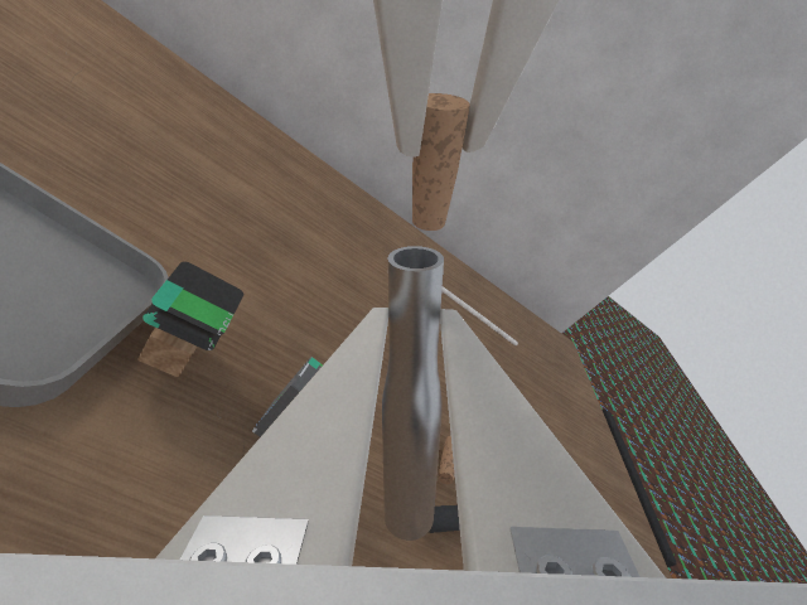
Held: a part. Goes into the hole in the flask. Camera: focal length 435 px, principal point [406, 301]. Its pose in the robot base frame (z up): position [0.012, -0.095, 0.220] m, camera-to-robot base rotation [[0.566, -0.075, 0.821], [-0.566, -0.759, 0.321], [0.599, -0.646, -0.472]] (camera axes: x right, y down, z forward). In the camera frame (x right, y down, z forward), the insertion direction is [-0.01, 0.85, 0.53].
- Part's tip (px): [428, 222]
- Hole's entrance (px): [415, 258]
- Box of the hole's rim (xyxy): [393, 248, 438, 268]
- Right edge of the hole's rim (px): [438, 258]
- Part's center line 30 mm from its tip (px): [439, 130]
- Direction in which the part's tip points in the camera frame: [-0.07, 0.75, 0.65]
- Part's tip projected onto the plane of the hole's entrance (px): [427, 248]
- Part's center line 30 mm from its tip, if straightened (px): [432, 125]

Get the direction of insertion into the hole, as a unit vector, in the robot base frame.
[0.37, -0.47, -0.81]

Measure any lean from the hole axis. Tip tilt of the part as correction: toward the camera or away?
As correction, the tip should be tilted 9° toward the camera.

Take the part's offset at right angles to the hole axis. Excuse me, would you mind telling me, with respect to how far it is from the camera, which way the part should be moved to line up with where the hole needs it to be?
Nearer the camera

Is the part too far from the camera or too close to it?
Too far from the camera, by 8 mm.

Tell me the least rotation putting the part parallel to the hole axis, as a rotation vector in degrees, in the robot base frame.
[-8, 3, -5]

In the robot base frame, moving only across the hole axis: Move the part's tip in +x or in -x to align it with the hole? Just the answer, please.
-x

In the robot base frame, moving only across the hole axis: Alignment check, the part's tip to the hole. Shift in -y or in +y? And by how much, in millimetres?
-y, 3 mm

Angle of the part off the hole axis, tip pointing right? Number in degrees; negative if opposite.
-4

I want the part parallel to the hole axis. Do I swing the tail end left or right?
Left
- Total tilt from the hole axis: 9°
